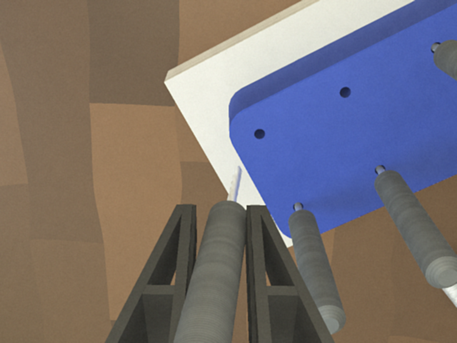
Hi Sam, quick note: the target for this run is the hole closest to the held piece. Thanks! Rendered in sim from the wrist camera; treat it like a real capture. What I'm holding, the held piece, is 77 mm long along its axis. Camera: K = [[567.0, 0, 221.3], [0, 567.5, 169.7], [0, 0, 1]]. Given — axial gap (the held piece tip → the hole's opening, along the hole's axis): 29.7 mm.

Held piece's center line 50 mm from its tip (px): [216, 277]
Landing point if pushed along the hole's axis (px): [236, 127]
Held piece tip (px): [239, 166]
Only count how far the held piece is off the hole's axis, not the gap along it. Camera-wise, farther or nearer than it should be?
Nearer
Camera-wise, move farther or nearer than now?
Farther
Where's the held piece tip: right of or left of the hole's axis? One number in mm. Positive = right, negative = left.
-6.7
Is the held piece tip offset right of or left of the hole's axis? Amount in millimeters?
Left, 6.7 mm
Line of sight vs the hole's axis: 20.4 degrees
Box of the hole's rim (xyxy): [254, 128, 265, 139]
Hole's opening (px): [259, 134]
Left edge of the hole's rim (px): [254, 134]
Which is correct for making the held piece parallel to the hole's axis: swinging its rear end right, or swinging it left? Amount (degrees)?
Right, 6.0 degrees
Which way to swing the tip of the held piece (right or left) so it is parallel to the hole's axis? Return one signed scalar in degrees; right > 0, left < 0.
-6.0
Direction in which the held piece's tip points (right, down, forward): [0.11, -0.40, 0.91]
